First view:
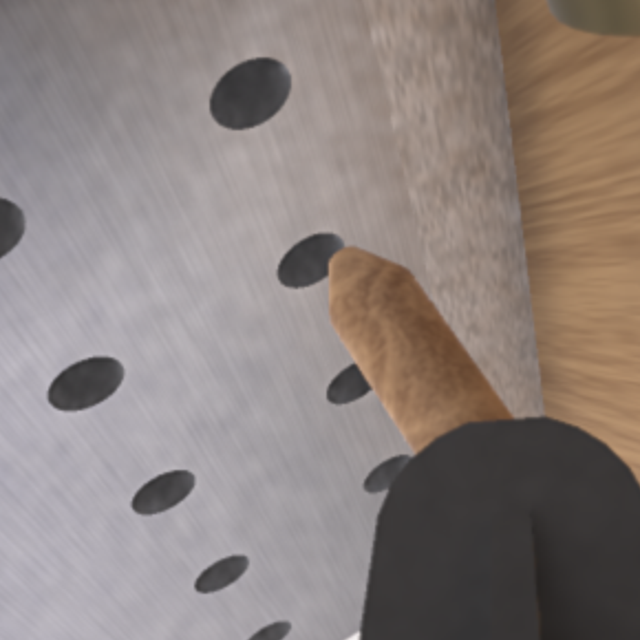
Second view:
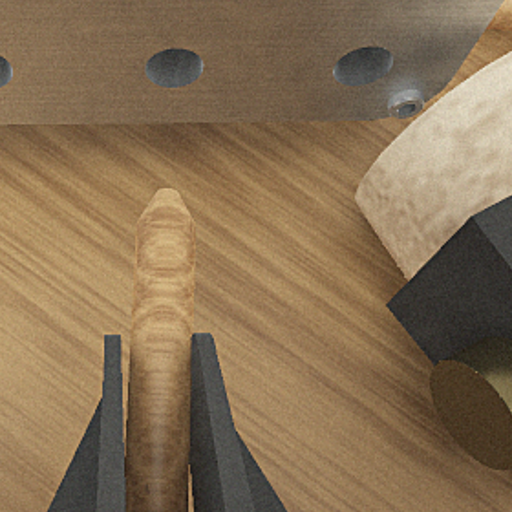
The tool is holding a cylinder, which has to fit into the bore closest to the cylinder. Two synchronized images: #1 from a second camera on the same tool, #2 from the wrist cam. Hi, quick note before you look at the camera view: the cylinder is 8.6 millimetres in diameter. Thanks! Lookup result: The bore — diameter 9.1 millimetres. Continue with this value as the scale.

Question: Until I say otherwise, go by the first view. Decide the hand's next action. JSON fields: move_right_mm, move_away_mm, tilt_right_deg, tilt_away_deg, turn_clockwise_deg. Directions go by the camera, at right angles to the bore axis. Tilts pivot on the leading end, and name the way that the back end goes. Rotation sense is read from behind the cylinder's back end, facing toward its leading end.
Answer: {"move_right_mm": 1.8, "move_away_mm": -1.6, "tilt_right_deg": 1, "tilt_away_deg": -4, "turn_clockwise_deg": 0}
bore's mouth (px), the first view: (251, 94)
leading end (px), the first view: (344, 258)
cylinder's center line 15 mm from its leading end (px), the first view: (426, 380)
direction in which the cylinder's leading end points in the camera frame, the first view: [-0.52, -0.70, 0.49]
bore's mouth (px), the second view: (174, 68)
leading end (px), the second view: (167, 194)
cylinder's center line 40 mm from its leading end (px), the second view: (156, 465)
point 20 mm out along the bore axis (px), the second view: (179, 185)
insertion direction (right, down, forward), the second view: [-0.02, -0.97, 0.23]
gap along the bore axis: 22 mm
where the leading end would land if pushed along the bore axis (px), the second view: (162, 62)
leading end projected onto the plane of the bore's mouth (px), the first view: (242, 113)

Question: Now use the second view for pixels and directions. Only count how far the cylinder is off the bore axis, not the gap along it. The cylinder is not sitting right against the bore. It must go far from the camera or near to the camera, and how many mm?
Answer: Far from the camera, by 2 mm.

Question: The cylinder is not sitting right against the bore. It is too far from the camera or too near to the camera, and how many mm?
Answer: Too near to the camera, by 2 mm.
